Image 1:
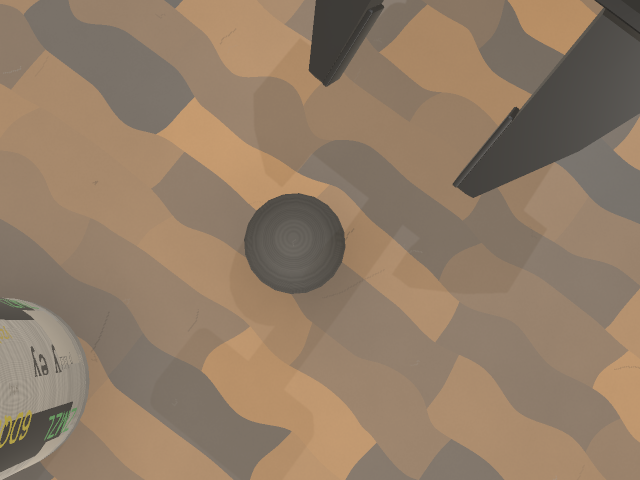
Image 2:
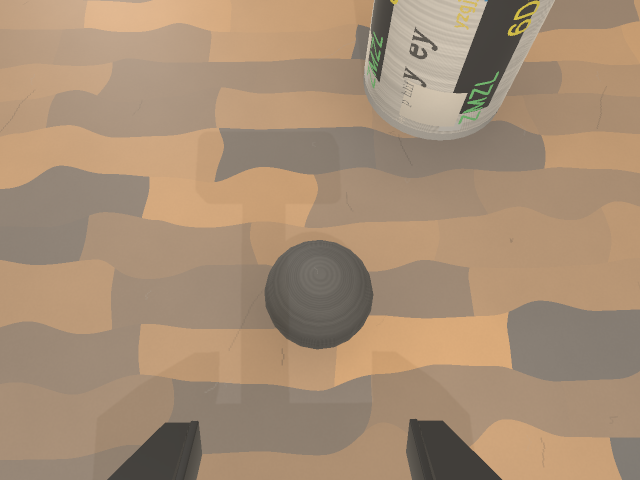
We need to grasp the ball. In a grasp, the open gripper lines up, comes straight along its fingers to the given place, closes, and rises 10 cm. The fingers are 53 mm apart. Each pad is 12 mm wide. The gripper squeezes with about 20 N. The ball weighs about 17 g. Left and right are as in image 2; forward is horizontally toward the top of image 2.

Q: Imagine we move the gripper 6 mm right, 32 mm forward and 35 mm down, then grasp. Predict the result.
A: A finger catches its edge, and pushes it aside.

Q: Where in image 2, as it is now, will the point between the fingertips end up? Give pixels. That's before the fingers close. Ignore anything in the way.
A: (323, 346)

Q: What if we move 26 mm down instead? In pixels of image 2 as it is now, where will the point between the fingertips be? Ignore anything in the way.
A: (304, 443)

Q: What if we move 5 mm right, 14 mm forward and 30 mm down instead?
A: (320, 397)

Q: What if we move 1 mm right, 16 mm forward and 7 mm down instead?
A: (308, 376)

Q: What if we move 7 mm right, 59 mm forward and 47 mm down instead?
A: (323, 284)

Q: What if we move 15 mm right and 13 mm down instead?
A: (356, 440)
